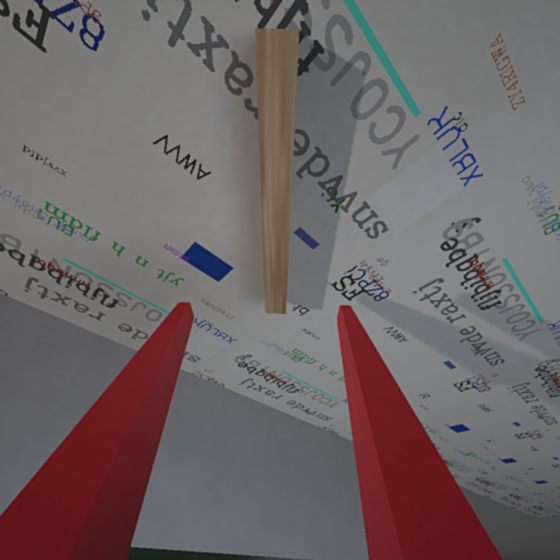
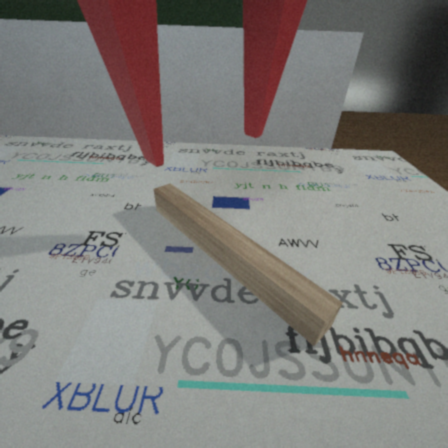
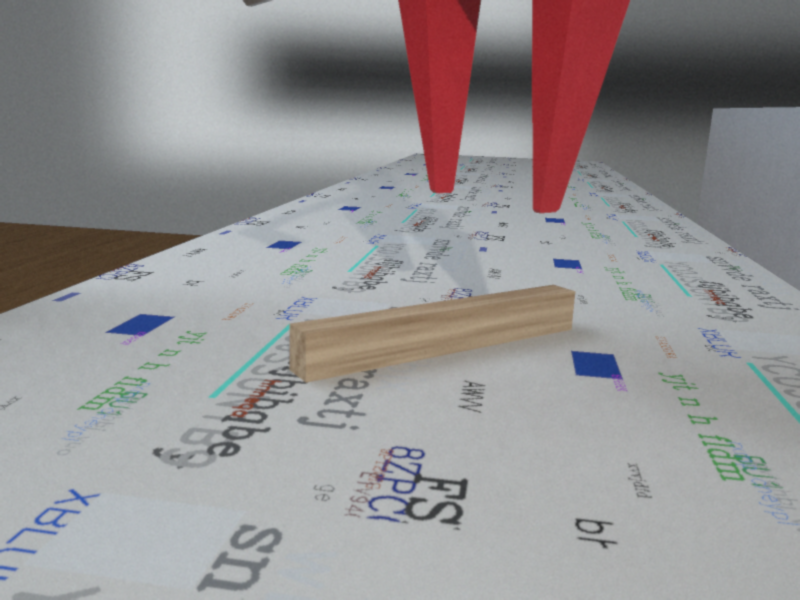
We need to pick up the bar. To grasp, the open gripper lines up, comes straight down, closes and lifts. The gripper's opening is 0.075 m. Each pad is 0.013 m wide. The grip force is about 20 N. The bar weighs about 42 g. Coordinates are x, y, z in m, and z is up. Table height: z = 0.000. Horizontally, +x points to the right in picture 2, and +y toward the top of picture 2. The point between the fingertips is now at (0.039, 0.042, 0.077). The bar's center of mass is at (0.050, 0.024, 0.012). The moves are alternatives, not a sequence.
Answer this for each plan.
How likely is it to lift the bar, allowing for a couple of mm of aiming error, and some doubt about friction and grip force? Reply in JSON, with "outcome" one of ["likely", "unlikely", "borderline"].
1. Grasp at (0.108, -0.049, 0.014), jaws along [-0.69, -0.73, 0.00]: {"outcome": "unlikely"}
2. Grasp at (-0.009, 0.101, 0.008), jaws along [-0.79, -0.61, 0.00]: {"outcome": "unlikely"}
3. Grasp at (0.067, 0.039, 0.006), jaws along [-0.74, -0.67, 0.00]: {"outcome": "likely"}
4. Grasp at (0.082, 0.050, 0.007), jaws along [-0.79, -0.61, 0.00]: {"outcome": "unlikely"}
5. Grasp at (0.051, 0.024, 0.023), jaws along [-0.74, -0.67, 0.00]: {"outcome": "borderline"}
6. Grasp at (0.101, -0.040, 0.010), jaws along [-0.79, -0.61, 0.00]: {"outcome": "likely"}
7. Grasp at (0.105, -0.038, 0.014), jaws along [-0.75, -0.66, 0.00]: {"outcome": "likely"}
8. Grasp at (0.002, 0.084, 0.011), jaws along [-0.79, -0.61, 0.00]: {"outcome": "likely"}
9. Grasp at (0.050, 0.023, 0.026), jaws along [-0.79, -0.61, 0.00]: {"outcome": "unlikely"}
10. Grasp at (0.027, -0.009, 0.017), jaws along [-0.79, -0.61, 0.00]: {"outcome": "unlikely"}
